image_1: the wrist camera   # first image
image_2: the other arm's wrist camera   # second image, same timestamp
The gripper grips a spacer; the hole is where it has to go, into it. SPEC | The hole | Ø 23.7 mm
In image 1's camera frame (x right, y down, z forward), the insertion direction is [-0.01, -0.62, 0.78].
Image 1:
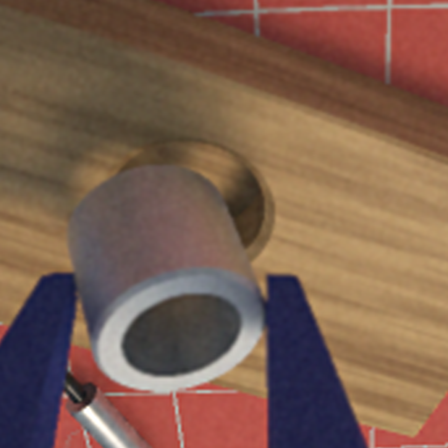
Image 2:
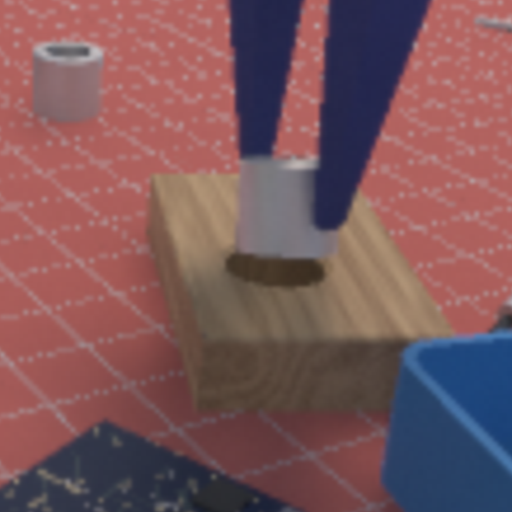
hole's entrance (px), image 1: [185, 214]
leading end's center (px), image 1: [147, 229]
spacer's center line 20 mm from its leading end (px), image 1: [180, 332]
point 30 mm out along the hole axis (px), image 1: [174, 356]
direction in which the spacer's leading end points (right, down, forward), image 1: [-0.29, -0.68, 0.67]
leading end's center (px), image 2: [285, 250]
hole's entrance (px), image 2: [275, 262]
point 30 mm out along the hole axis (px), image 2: [291, 141]
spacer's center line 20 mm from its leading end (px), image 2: [291, 163]
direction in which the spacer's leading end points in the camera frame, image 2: [-0.02, 0.97, 0.23]
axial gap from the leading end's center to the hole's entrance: 5.5 mm
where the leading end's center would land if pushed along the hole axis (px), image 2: [282, 272]
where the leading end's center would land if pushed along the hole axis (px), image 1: [150, 206]
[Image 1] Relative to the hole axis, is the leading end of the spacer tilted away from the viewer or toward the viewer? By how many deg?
toward, 4.9°
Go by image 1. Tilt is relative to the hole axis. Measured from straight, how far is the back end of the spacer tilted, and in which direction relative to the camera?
4.9°, away from the camera
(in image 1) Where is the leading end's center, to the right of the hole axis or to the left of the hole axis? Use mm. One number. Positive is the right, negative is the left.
-5.3
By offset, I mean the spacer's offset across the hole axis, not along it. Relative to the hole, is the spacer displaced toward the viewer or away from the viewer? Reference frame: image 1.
Toward the viewer
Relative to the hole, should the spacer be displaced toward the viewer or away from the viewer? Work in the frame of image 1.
Away from the viewer
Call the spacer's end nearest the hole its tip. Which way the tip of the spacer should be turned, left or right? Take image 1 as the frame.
It should be turned to the right.
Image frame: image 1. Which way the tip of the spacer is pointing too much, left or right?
It points too much to the left.
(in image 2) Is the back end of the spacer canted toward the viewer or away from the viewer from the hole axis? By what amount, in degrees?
away, 17.5°
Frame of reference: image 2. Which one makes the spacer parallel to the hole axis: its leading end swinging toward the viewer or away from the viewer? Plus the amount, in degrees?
away, 17.5°
